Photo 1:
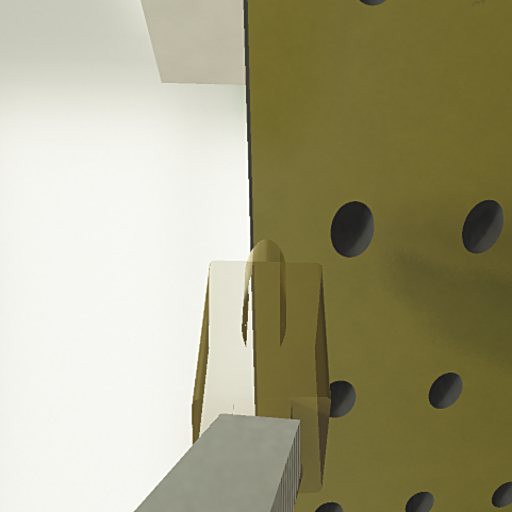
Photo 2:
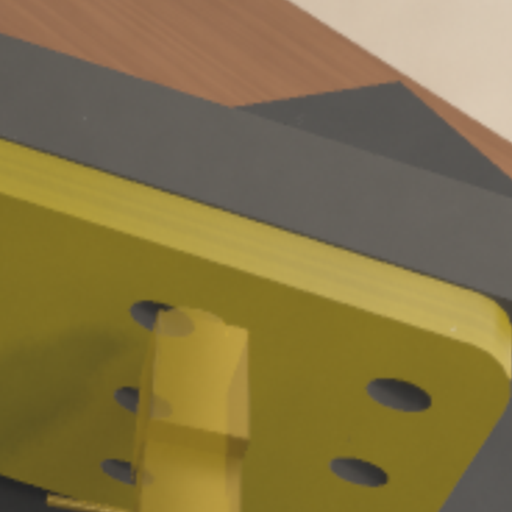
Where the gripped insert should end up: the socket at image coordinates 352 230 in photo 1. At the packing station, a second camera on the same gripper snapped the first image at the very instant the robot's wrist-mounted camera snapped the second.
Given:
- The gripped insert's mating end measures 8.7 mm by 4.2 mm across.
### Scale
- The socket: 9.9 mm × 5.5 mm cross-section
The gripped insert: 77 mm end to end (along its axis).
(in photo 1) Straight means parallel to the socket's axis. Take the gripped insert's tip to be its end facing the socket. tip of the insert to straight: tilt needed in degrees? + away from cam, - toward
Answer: -11°
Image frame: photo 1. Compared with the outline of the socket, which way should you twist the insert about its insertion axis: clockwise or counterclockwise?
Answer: Twist it counterclockwise.
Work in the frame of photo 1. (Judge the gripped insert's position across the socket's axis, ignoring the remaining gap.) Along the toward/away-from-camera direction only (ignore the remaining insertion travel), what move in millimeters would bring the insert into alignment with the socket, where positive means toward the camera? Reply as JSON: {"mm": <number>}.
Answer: {"mm": -6.5}
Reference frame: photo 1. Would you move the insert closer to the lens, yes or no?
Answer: No
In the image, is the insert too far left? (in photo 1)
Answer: Yes
